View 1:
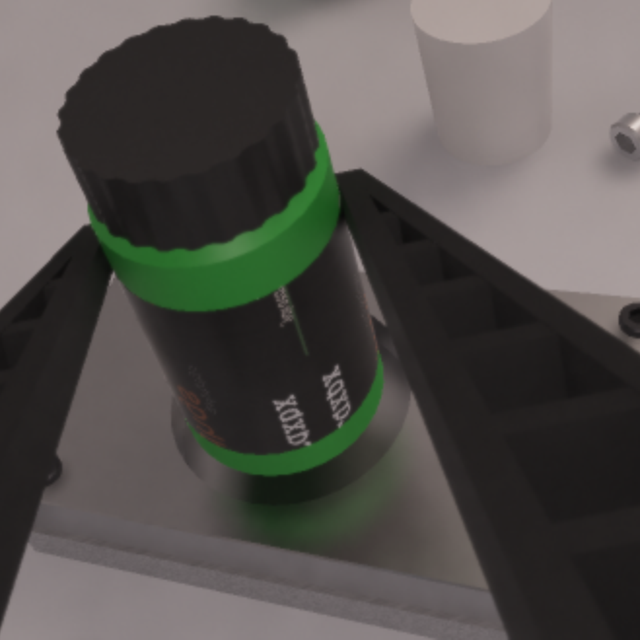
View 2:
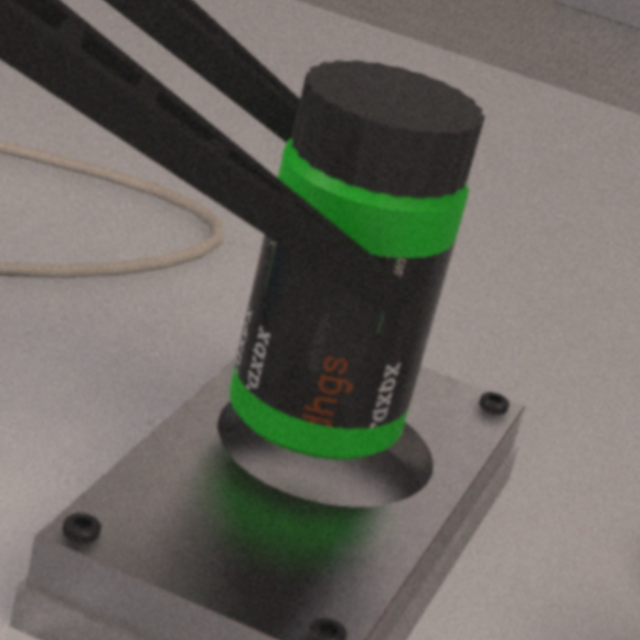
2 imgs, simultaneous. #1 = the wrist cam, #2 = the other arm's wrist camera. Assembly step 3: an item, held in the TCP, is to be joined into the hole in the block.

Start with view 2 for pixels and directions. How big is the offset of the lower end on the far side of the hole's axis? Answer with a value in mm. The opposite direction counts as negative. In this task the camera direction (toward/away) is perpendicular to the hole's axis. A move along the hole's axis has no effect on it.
-1
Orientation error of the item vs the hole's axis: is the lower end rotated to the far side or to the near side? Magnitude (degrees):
0°
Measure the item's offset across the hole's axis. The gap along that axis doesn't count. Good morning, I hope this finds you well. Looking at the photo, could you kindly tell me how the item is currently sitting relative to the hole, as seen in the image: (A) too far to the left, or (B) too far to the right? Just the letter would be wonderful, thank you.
A
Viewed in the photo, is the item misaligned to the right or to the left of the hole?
Left
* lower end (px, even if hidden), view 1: [285, 391]
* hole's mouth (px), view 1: [288, 392]
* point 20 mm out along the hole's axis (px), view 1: [262, 320]
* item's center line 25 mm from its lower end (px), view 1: [250, 295]
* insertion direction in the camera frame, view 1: [0.23, 0.70, 0.67]
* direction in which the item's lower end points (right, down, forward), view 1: [0.23, 0.71, 0.67]
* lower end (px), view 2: [314, 416]
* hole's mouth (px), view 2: [326, 442]
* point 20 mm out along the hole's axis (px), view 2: [349, 350]
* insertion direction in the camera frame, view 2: [-0.22, 0.88, 0.41]
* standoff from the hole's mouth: 5 mm
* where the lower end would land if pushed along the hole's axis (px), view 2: [308, 439]
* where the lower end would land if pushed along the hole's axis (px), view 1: [291, 409]
